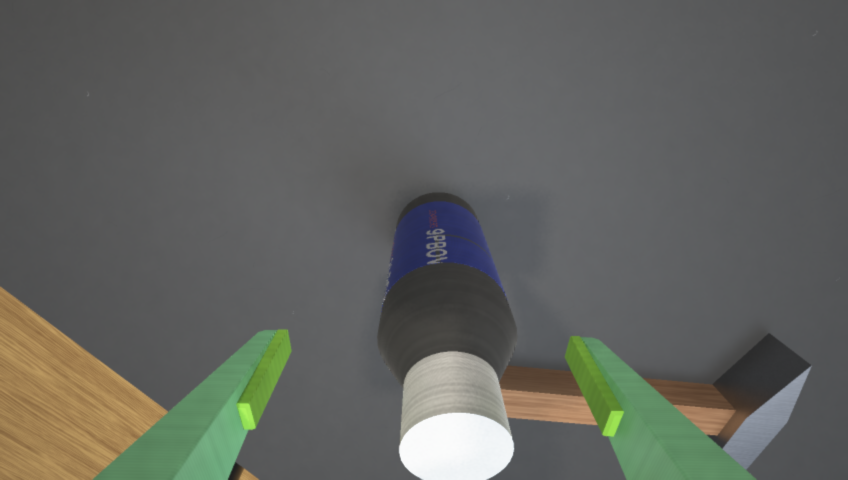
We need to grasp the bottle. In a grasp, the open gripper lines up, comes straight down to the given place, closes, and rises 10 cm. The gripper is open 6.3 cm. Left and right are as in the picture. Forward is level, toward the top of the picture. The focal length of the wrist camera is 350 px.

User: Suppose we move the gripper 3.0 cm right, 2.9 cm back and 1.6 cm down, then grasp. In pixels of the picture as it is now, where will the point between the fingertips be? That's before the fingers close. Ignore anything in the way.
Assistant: (527, 378)

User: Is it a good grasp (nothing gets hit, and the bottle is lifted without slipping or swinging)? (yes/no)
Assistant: no

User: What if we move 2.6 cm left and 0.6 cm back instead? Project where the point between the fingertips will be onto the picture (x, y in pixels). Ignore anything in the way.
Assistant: (318, 362)

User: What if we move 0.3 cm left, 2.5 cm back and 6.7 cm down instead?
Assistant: (419, 278)

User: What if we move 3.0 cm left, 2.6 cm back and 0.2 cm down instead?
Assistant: (316, 414)

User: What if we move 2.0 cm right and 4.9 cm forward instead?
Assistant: (552, 115)
